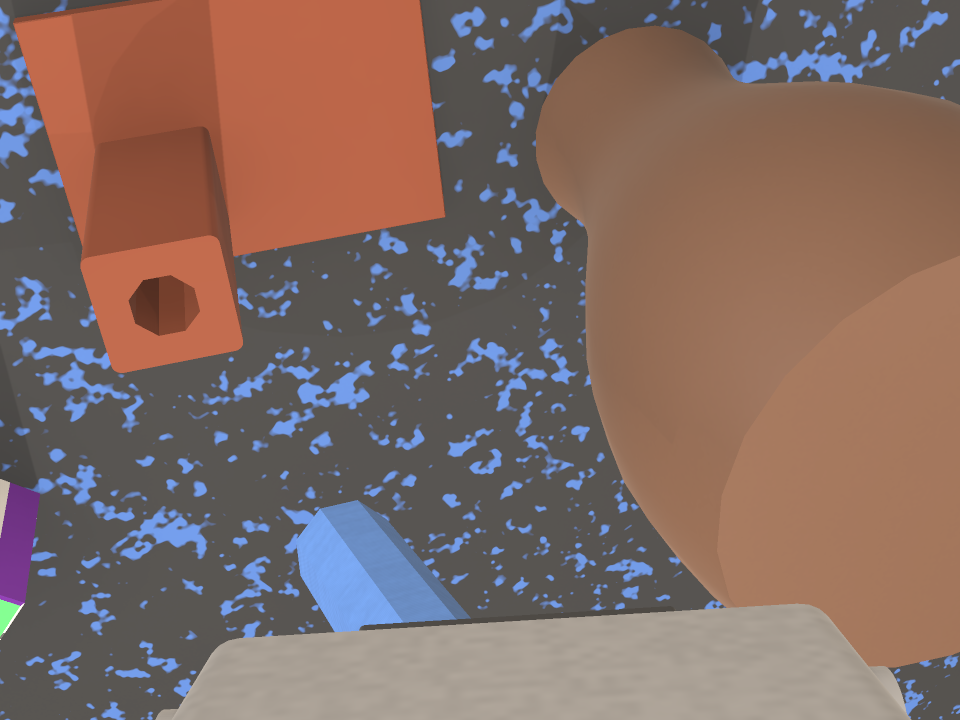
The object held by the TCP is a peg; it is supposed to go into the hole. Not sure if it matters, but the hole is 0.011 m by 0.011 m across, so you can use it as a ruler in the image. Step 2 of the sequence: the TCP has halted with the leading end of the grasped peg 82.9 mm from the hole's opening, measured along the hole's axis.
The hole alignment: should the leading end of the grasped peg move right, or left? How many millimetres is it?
Left, 20.0 mm

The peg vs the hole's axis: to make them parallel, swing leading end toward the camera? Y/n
Yes

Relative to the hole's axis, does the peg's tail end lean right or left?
Right

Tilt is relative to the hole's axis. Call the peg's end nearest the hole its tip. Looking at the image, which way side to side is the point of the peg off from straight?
Left

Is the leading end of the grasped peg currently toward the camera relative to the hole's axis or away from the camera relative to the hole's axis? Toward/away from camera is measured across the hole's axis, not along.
Toward

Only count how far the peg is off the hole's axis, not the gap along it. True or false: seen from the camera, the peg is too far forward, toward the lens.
True

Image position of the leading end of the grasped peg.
(343, 547)

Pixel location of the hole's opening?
(164, 305)

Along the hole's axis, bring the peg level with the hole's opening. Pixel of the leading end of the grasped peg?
(279, 224)
